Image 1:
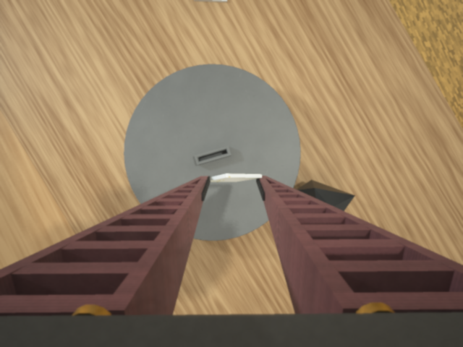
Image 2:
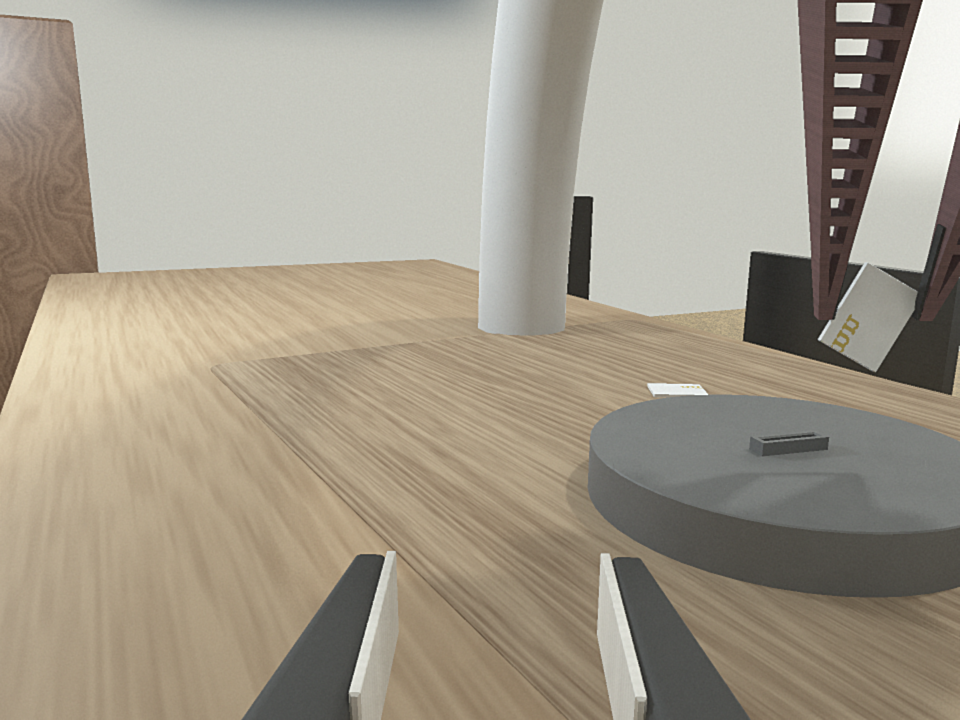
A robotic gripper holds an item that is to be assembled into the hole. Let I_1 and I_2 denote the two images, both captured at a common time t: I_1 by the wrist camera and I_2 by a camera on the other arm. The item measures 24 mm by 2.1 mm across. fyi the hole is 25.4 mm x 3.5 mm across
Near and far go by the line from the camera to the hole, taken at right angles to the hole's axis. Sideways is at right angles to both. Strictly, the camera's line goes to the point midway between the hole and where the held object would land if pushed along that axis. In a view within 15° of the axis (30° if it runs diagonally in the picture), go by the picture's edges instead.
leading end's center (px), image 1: (221, 180)
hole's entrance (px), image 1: (212, 155)
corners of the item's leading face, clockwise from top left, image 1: (204, 178), (236, 178), (236, 181), (204, 181)
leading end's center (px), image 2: (846, 356)
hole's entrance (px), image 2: (789, 436)
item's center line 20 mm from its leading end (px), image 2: (876, 307)
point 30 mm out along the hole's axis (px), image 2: (797, 363)
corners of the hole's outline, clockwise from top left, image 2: (759, 437), (813, 432), (819, 435), (765, 440)
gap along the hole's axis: 37.7 mm
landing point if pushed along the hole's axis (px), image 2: (834, 454)
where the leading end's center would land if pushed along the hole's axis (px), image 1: (223, 178)
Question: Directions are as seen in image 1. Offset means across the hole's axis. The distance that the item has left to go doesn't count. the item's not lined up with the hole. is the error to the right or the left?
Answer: to the right
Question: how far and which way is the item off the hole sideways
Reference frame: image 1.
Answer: 9.1 mm right
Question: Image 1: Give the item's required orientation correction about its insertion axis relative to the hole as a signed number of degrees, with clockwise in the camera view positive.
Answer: -16°
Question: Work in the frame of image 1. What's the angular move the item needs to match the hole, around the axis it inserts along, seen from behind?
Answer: 16 degrees counterclockwise
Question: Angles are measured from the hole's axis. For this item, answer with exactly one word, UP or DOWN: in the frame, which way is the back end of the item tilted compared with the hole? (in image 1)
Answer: UP
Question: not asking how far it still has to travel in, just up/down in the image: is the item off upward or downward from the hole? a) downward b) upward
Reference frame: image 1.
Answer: a
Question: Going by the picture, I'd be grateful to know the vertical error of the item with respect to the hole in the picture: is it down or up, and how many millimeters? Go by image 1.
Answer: Down, 20.1 mm
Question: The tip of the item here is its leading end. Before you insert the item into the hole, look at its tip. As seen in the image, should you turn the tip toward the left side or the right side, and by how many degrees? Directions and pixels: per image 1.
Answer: The right side, 29 degrees
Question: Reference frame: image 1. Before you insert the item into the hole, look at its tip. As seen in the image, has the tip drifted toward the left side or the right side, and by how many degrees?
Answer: The left side, 29 degrees
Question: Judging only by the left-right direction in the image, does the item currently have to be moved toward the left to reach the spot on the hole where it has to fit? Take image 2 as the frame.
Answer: Yes
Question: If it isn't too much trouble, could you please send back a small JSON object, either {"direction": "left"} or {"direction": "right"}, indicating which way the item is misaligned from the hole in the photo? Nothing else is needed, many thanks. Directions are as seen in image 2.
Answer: {"direction": "right"}
